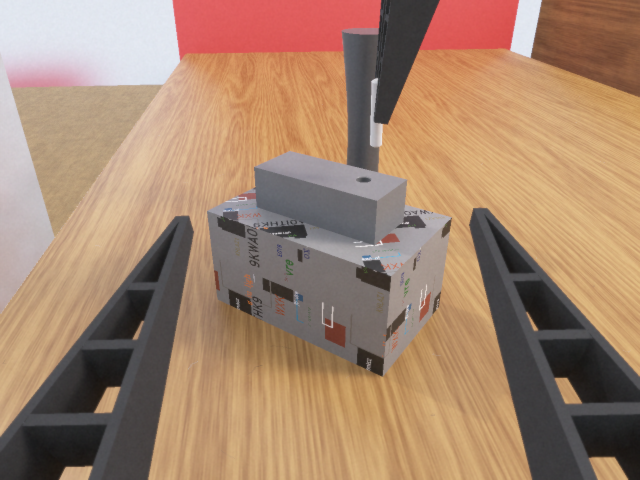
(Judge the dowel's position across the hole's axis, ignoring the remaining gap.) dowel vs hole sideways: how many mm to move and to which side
4 mm, left
